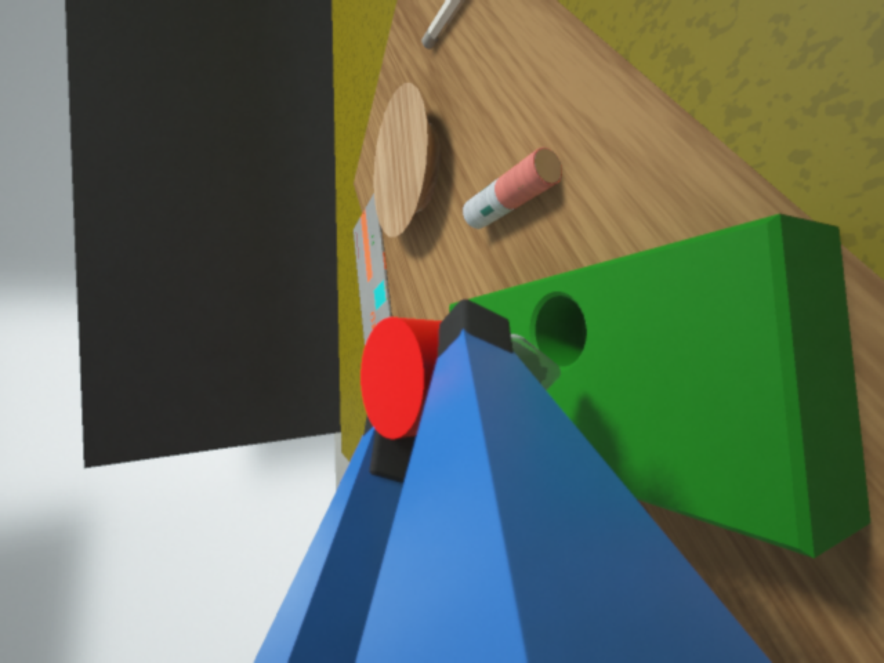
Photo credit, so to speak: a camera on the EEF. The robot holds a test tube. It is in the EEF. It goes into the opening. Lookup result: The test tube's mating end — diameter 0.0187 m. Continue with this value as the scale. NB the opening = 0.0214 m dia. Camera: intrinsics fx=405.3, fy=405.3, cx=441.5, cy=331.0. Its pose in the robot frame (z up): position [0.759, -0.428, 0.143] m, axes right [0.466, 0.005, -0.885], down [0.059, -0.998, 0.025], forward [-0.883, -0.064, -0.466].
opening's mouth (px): (555, 331)
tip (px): (553, 372)
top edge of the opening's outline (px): (552, 296)
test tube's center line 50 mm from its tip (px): (388, 376)
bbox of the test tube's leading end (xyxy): [546, 363, 560, 380]
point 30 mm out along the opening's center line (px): (470, 334)
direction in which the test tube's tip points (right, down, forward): [0.78, 0.04, 0.62]
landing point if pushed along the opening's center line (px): (583, 369)
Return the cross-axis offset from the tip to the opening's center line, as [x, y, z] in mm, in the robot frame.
[-11.2, 9.7, 0.0]
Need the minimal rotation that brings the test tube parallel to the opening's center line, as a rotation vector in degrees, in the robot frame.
[5, -10, 0]
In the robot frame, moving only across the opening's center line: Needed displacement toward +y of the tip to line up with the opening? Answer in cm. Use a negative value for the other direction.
0.97
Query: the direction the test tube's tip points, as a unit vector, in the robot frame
[-0.18, -0.08, -0.98]
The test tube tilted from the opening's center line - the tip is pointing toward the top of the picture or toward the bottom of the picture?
down
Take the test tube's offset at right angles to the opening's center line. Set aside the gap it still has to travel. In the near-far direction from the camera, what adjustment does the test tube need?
Move it farther from the camera.
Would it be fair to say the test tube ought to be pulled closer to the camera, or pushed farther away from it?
pushed
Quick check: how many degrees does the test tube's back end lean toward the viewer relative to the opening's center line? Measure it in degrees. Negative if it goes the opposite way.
11
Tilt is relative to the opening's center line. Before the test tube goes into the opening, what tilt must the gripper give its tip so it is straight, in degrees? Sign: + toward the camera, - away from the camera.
+11°
